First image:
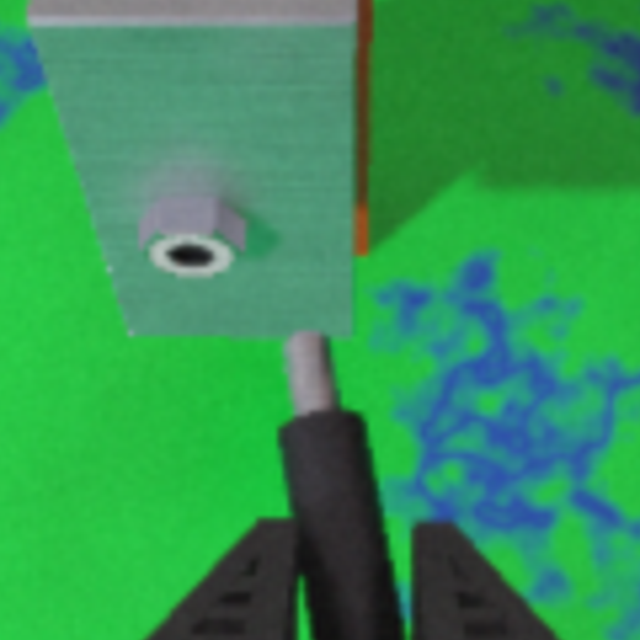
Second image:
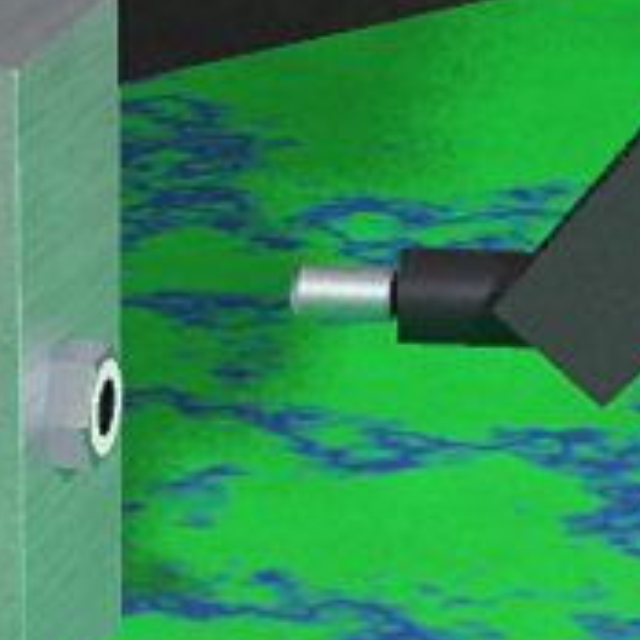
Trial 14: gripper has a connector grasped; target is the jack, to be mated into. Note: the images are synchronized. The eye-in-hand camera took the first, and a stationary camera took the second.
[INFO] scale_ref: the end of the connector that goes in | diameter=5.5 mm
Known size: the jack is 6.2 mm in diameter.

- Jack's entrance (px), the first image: (191, 255)
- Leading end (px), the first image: (305, 337)
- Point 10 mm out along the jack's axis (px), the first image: (187, 329)
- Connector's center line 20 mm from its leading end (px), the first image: (335, 504)
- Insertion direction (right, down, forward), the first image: [0.02, -0.94, 0.34]
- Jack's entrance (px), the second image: (106, 407)
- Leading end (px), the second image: (292, 291)
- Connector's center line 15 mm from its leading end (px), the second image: (438, 296)
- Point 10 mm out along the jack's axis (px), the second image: (200, 417)
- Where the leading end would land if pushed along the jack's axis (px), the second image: (148, 277)
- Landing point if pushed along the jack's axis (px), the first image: (308, 216)

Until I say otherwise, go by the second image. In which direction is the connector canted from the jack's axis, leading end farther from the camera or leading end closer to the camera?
Closer

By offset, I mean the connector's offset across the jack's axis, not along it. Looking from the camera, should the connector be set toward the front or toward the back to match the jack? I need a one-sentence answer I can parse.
It should be set toward the front.

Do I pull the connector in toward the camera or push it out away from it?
Pull it in toward the camera, 10.5 mm.

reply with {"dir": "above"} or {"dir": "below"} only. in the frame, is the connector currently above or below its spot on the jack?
{"dir": "above"}

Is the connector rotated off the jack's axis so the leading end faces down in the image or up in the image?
Down

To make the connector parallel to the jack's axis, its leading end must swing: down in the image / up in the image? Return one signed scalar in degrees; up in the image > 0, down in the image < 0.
3
